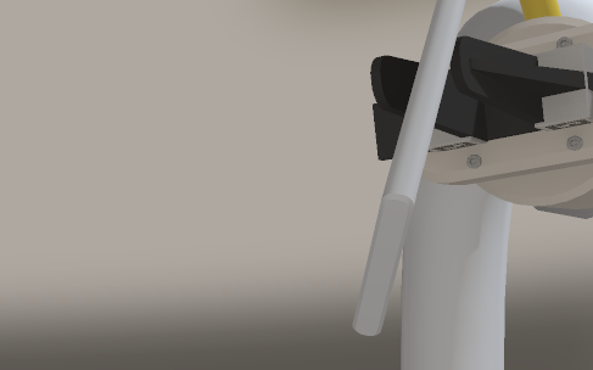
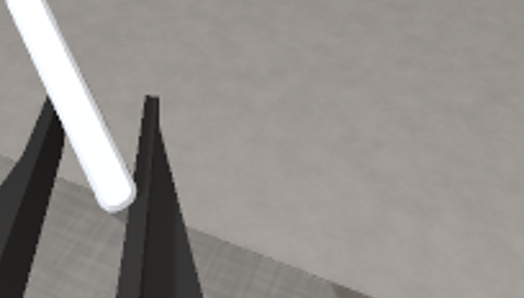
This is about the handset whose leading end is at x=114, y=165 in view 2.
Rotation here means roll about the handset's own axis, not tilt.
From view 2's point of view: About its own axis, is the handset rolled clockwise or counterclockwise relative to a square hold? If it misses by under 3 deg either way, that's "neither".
Counterclockwise
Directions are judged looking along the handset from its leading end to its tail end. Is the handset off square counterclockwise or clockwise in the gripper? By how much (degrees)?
Clockwise, 29 deg
